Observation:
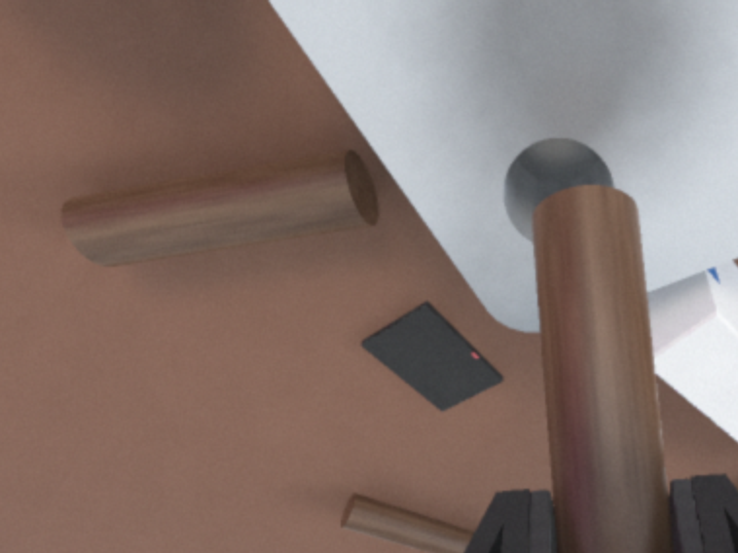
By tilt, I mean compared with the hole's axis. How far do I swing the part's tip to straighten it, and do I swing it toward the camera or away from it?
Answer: 30°, away from the camera

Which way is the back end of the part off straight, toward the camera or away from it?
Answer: Away from the camera, by 30°.

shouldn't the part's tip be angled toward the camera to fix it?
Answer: no

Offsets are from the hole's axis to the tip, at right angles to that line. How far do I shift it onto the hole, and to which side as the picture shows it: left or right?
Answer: 3 mm to the left

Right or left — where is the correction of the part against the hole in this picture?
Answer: Left

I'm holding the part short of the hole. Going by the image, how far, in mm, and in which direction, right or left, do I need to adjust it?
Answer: 3 mm, left

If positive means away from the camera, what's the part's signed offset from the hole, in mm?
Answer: -5 mm

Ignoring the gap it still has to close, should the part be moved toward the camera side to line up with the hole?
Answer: No

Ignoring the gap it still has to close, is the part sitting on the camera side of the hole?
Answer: Yes

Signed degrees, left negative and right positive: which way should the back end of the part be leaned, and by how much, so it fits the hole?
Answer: -2°
